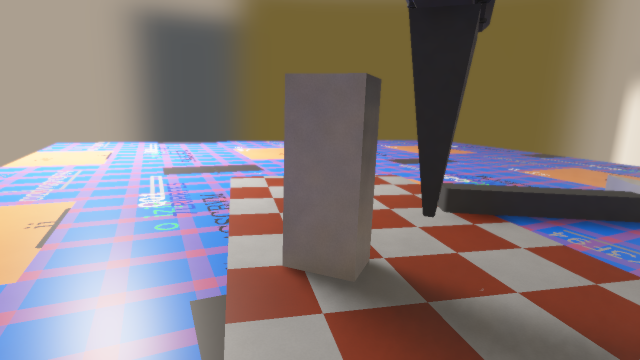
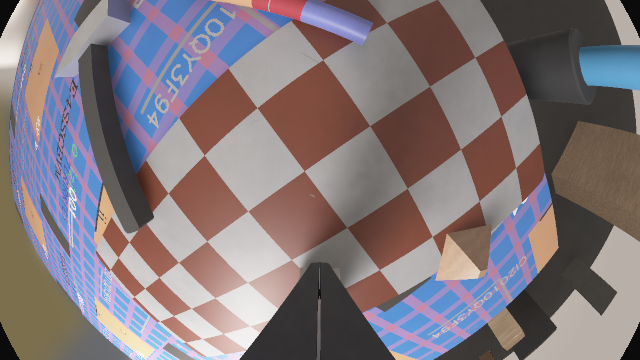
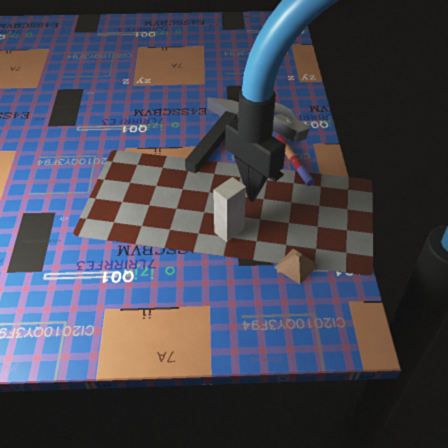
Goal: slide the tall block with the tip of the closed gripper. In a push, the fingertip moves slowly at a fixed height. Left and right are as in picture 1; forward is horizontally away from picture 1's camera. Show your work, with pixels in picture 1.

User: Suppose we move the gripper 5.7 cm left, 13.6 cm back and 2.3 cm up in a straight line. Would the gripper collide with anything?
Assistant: Path of the gripper's tip: (429, 214) to (314, 351)
Height above the table: 3.7 cm to 6.1 cm
Nothing is in the way.
Answer: No.
